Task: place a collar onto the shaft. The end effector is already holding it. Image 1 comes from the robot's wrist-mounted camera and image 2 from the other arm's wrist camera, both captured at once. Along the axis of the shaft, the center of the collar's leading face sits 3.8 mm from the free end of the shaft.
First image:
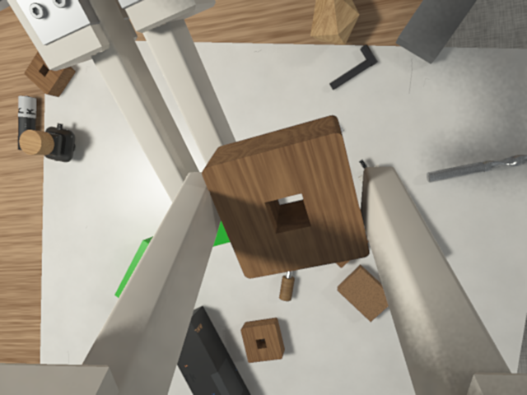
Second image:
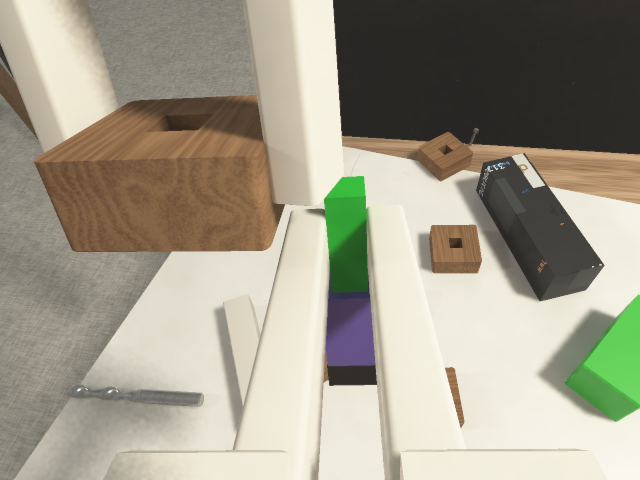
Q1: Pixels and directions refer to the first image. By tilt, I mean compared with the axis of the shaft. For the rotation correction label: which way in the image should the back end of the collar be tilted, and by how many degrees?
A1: Left, 2°
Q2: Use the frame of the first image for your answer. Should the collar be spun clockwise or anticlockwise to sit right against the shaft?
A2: anticlockwise
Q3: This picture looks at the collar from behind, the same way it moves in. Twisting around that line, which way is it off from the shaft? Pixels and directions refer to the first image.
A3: Clockwise.
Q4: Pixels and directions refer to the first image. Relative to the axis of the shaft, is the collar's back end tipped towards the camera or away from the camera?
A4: Away
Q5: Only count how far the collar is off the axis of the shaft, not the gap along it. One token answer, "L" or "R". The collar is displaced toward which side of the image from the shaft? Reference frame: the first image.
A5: R
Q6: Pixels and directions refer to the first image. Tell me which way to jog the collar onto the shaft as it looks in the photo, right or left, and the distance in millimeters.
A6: Left, 18.8 millimeters
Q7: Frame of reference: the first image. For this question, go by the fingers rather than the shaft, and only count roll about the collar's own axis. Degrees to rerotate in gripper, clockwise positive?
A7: +14°
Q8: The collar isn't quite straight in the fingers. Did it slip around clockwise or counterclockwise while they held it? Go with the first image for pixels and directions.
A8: It slipped around counterclockwise, 14 degrees.
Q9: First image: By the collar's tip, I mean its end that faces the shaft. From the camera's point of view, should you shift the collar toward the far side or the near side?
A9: The far side
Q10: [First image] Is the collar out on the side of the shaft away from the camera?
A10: No
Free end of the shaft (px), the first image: [217, 233]
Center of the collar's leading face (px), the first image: [290, 186]
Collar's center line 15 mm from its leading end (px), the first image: [288, 208]
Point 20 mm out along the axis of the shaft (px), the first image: [202, 261]
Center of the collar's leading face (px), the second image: [199, 203]
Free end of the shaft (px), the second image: [344, 186]
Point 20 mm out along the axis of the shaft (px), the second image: [340, 107]
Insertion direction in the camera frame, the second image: [0.08, 0.80, 0.59]
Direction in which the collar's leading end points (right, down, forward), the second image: [0.07, 0.85, 0.53]
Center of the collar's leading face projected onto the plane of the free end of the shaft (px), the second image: [203, 217]
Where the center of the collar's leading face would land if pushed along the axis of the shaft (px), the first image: [291, 183]
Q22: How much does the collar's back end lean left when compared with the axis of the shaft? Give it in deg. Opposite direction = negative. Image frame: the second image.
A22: -2
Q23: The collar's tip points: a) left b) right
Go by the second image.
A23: a
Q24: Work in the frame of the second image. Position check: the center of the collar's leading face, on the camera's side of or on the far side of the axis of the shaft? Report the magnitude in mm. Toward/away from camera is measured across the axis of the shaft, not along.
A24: Camera's side, 4.0 mm
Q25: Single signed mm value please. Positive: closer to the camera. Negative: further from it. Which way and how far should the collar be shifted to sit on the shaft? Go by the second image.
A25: -4.0
